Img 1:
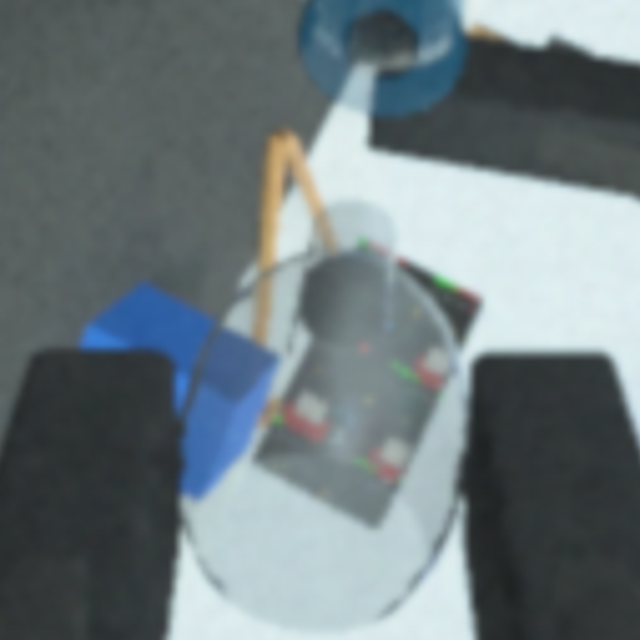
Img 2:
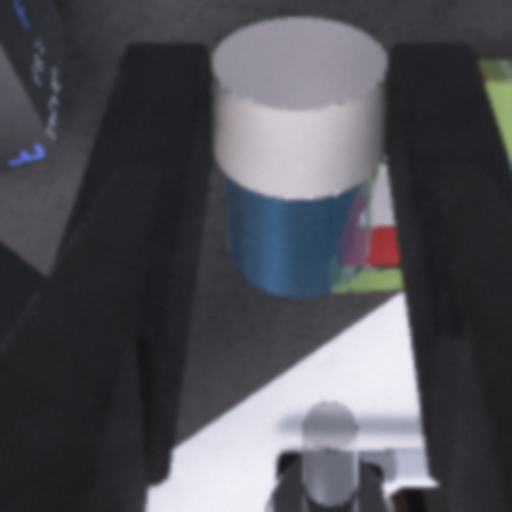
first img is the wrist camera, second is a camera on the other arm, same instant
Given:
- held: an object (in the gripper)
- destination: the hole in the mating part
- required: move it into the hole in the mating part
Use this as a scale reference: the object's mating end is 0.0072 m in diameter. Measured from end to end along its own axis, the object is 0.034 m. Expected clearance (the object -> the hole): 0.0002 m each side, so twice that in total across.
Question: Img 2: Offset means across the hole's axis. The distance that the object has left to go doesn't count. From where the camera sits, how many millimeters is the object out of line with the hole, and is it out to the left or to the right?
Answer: 4.0 mm, to the right

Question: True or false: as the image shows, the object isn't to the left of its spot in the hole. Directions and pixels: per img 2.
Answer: True
